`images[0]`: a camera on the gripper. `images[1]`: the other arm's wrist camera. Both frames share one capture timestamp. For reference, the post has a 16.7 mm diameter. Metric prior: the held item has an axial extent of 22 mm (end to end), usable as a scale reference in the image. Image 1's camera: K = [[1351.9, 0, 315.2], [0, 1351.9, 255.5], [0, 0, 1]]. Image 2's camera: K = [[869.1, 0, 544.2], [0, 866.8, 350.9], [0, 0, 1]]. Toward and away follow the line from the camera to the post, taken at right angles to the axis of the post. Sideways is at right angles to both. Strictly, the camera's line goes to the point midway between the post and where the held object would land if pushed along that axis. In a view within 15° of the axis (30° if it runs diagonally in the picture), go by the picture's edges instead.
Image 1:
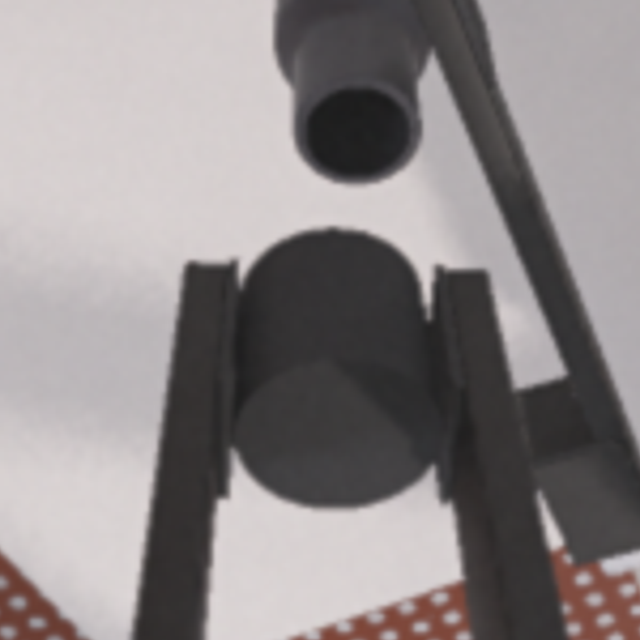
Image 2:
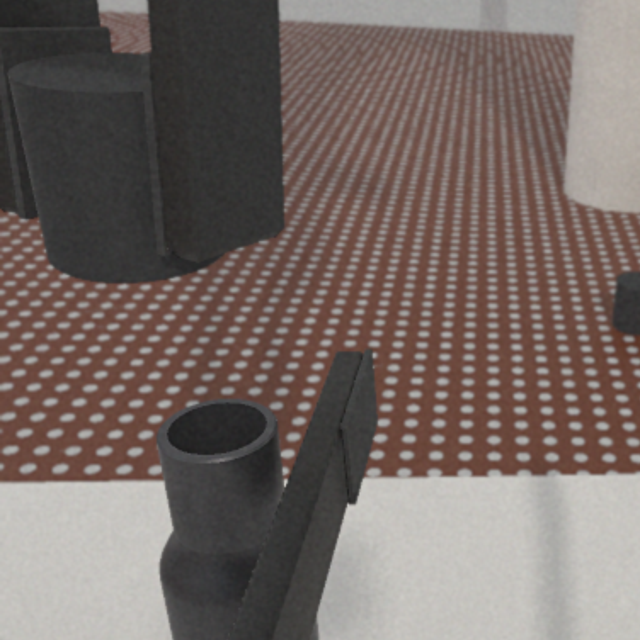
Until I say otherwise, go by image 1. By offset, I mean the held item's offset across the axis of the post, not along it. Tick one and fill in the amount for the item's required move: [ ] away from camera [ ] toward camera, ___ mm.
Toward camera, 4 mm
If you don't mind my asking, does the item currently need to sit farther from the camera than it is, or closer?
closer
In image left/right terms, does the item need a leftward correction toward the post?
No
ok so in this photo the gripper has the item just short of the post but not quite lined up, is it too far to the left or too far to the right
too far to the left
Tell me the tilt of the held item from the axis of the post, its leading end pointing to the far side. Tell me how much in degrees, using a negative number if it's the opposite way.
0.0
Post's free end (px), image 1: (357, 133)
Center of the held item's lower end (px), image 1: (330, 300)
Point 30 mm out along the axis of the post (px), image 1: (365, 276)
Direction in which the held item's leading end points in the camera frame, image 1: [-0.03, -0.60, 0.80]
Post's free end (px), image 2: (217, 427)
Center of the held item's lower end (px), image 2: (141, 249)
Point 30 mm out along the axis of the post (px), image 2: (189, 234)
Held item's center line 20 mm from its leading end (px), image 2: (116, 89)
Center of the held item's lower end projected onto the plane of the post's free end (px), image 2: (174, 436)
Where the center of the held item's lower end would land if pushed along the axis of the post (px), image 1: (327, 163)
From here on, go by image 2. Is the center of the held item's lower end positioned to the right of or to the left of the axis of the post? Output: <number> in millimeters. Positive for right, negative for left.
-6
